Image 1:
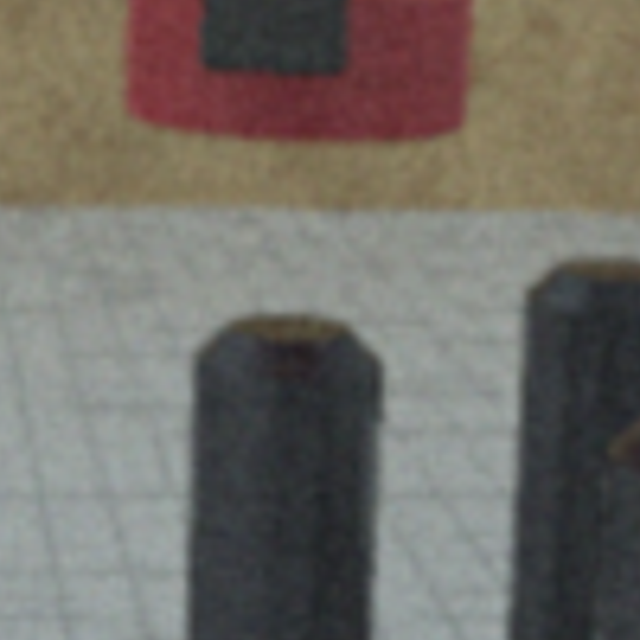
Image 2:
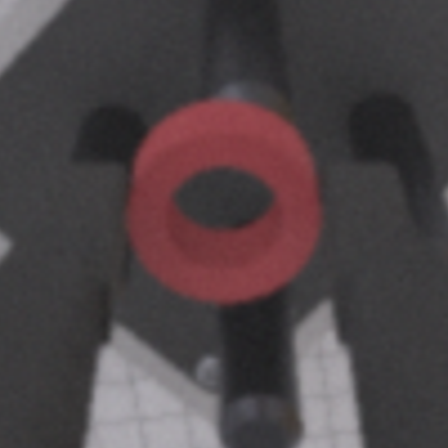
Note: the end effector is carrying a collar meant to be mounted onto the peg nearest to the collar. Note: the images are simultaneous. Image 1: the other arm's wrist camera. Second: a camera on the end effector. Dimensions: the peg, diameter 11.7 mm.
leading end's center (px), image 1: (294, 119)
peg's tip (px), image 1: (289, 326)
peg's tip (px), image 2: (248, 133)
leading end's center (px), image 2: (223, 182)
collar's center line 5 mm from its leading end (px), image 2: (224, 205)
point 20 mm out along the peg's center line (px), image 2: (251, 214)
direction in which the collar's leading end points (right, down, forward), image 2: [0.00, -0.33, 0.95]
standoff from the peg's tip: 13 mm
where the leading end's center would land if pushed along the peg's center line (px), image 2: (223, 133)
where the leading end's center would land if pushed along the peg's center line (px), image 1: (287, 336)
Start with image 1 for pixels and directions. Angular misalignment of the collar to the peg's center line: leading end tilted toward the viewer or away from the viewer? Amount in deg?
0°
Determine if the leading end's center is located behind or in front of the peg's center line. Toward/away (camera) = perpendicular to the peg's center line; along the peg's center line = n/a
in front
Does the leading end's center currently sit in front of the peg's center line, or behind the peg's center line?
in front
